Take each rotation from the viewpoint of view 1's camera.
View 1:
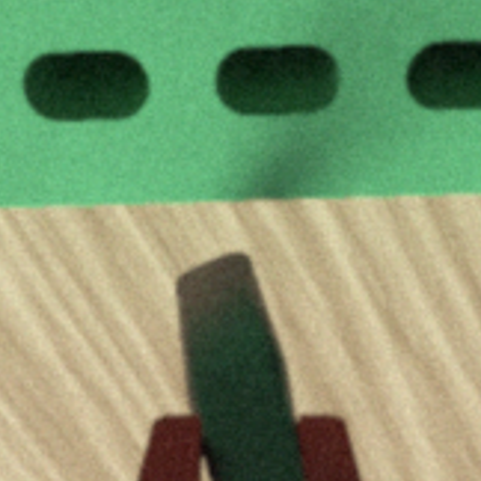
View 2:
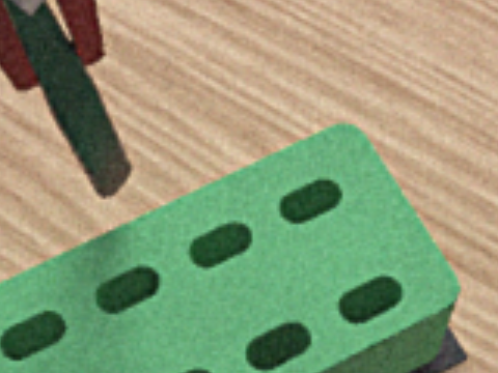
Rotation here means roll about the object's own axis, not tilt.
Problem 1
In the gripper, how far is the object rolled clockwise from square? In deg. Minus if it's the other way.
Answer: -22
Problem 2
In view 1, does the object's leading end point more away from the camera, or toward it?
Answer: away
